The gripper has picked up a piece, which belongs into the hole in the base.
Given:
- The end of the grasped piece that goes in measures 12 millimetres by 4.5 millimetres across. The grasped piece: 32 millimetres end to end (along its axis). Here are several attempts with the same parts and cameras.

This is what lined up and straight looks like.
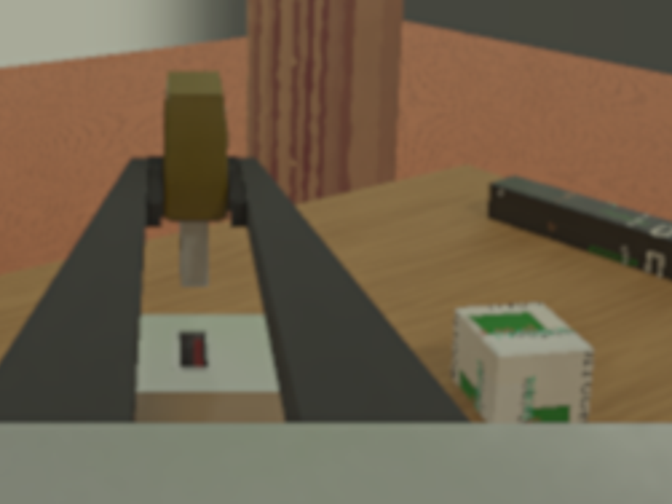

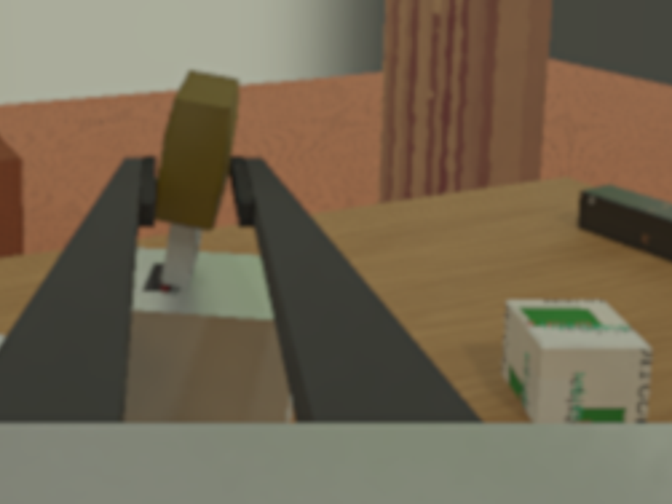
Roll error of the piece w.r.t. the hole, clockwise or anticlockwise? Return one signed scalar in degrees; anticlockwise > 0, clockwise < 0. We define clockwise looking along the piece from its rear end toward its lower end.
-1

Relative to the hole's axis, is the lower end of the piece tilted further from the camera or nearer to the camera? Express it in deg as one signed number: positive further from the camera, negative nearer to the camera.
7

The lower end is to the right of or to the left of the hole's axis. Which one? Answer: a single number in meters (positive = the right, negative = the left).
0.003

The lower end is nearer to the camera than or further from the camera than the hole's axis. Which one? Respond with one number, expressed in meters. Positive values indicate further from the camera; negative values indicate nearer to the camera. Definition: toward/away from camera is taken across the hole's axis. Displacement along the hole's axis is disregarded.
0.001
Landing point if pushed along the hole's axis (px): (180, 274)
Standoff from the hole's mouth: 0.001 m

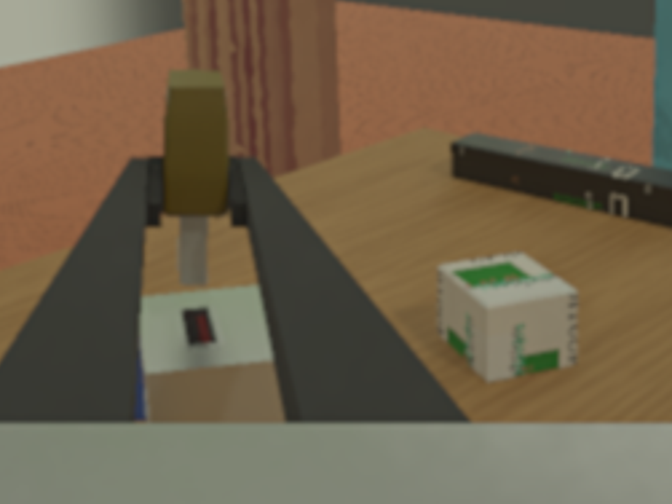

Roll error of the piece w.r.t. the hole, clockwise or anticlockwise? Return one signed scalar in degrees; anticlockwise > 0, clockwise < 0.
-5

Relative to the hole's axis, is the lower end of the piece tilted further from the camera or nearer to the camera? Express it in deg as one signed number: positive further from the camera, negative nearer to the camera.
-4

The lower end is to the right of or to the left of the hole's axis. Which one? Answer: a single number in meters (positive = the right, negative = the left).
0.000

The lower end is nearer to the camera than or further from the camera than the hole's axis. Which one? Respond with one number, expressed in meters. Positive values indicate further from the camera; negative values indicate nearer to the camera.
0.003
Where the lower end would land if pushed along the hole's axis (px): (195, 315)
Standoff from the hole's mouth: 0.008 m
